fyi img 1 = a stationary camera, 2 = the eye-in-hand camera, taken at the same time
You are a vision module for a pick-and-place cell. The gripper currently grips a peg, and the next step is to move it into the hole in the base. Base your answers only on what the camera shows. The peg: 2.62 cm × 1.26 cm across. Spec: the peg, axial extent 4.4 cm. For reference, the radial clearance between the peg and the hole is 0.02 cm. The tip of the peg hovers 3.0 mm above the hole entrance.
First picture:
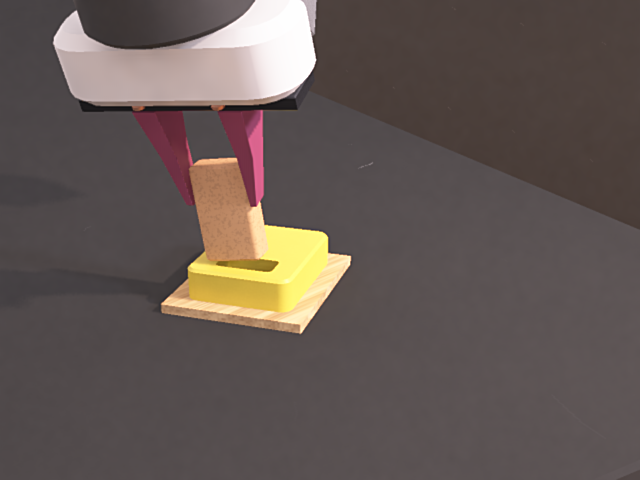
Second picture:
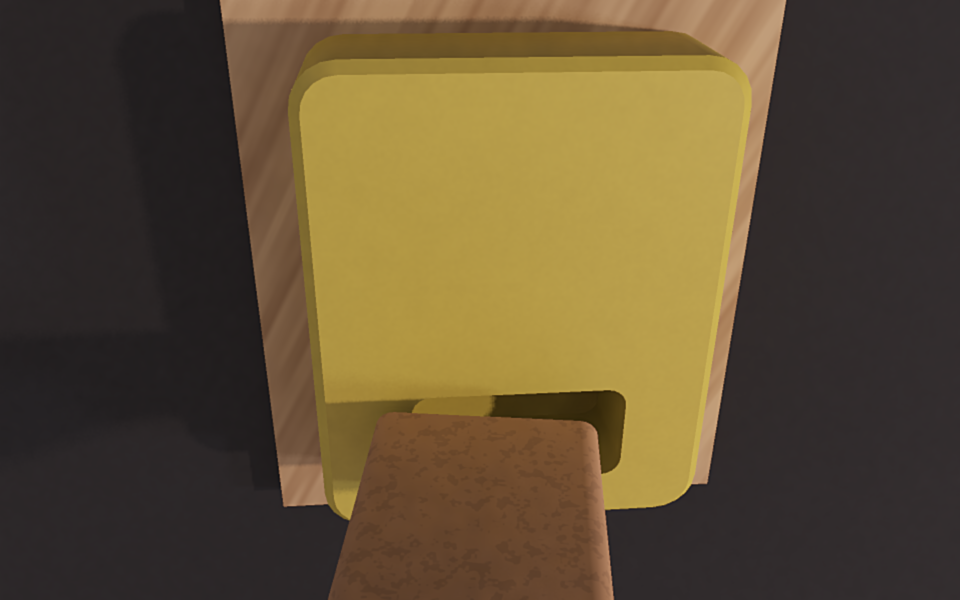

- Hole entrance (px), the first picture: (247,263)
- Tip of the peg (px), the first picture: (238,256)
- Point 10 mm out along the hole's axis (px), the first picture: (246,242)
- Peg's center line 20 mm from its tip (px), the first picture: (229,213)
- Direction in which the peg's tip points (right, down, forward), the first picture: [0.15, 0.92, 0.35]
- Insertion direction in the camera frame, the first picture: [0.00, 0.92, 0.38]
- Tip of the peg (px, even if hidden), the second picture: (486,453)
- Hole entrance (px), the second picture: (519,437)
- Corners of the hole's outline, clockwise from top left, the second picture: (411,398), (627,389), (619,473), (414,484)
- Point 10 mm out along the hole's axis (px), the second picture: (530,489)
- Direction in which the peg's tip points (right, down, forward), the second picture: [0.06, -0.47, 0.88]
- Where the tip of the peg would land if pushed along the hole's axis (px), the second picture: (483,439)
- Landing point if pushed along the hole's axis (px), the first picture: (238,262)
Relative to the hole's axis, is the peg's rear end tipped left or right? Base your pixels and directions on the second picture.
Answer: Left
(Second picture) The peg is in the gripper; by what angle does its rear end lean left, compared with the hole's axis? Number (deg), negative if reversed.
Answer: 8.6
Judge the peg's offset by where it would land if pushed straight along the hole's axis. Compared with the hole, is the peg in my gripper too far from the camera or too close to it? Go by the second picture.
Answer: It's too close to the camera.
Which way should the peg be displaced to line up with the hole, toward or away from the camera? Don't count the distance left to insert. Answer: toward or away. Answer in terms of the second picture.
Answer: away
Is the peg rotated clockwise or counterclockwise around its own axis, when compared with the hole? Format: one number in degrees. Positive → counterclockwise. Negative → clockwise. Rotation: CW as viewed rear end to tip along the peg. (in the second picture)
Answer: -0.5
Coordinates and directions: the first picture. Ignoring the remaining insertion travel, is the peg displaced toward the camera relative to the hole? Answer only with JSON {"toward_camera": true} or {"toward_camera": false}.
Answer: {"toward_camera": false}
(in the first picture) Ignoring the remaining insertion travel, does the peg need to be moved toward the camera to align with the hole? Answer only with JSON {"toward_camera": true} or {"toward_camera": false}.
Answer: {"toward_camera": true}
